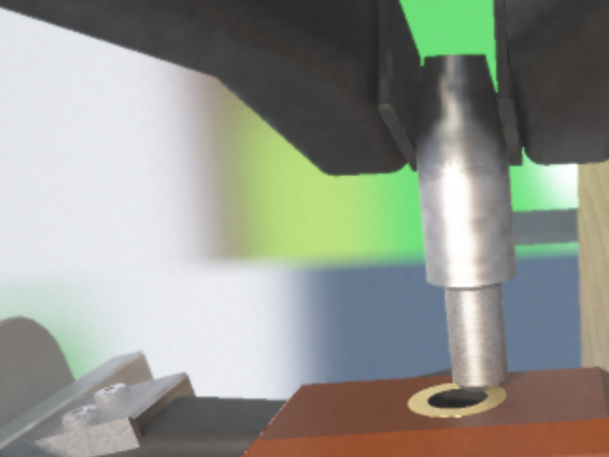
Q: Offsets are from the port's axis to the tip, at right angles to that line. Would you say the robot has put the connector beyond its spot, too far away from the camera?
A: Yes
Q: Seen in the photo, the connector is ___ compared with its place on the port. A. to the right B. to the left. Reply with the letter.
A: A
